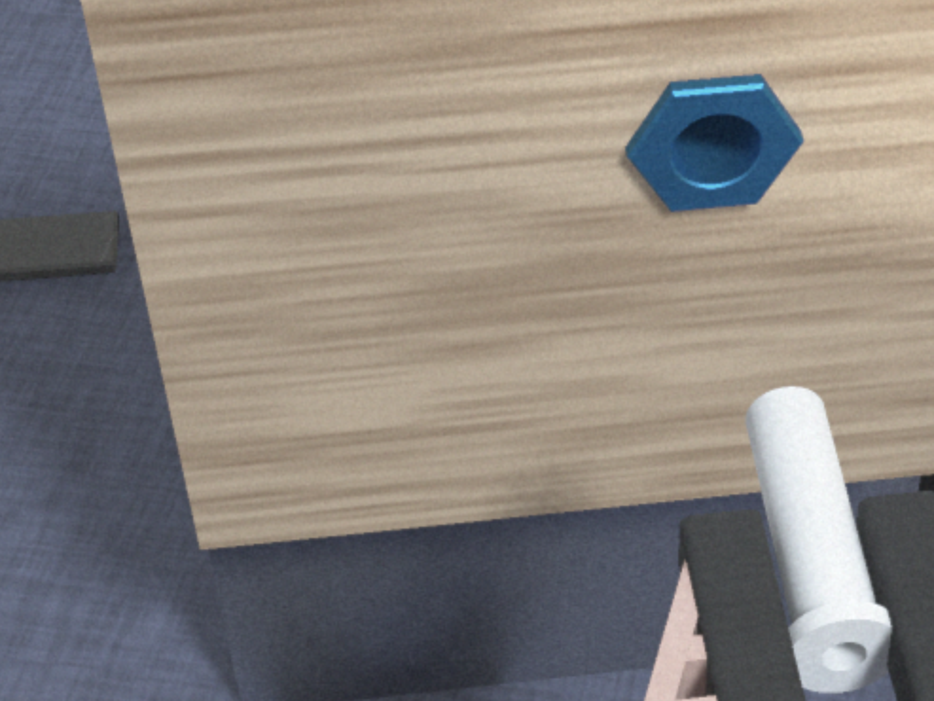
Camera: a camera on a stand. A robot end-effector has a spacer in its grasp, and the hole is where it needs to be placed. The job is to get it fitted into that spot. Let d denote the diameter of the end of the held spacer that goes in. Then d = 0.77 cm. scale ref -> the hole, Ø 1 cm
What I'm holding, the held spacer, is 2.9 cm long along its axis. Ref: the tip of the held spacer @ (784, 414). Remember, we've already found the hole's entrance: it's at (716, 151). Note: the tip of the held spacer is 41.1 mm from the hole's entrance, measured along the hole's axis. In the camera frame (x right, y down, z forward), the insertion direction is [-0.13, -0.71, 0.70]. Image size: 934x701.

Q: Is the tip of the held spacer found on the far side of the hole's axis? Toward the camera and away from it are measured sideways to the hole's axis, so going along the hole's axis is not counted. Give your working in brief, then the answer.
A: Tip at (784, 414), hole at (716, 151)
Gap along the axis ≈ 41.1 mm
Pushed straight in, it lands at (716, 145)
Its miss has a component of 5.9 px to the near side
Scale that way ≈ 6.93 px/mm
Offset = 5.9 / 6.93 = 0.9 mm
=> No
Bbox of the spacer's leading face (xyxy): [745, 386, 824, 442]
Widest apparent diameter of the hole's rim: 90 px
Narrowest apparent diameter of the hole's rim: 68 px
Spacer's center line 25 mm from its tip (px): (834, 617)
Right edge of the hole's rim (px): (760, 140)
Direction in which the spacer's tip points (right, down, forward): [-0.13, -0.71, 0.70]
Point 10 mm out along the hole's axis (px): (731, 211)
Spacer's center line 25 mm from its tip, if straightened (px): (836, 617)
